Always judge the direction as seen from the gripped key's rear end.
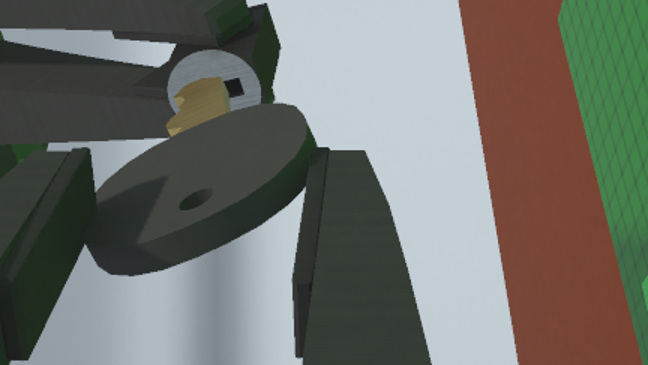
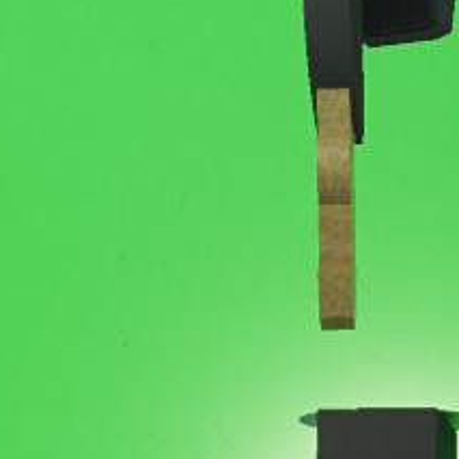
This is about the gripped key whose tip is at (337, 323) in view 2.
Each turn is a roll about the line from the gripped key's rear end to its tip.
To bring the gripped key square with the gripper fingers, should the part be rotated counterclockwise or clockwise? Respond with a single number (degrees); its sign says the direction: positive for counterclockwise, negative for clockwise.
-21.7
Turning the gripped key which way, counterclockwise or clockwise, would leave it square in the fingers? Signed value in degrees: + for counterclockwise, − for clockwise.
-21.7
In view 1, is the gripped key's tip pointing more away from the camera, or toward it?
away
